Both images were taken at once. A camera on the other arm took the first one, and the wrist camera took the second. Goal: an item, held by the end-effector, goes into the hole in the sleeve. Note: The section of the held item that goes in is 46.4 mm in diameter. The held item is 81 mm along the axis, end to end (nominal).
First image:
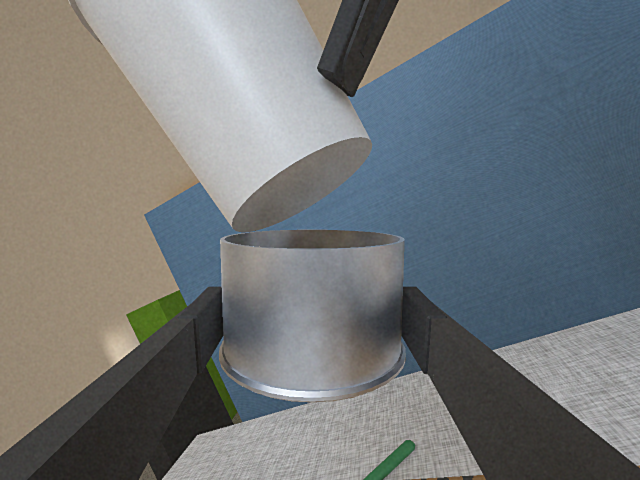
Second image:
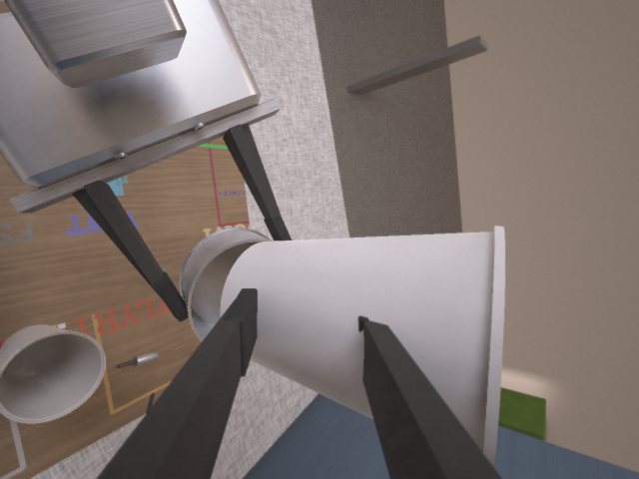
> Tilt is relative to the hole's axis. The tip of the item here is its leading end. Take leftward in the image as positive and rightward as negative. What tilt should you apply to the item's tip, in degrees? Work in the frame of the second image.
-34°
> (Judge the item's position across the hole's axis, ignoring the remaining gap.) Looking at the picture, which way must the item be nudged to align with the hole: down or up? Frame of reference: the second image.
Down
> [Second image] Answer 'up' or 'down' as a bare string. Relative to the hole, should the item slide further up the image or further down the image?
down
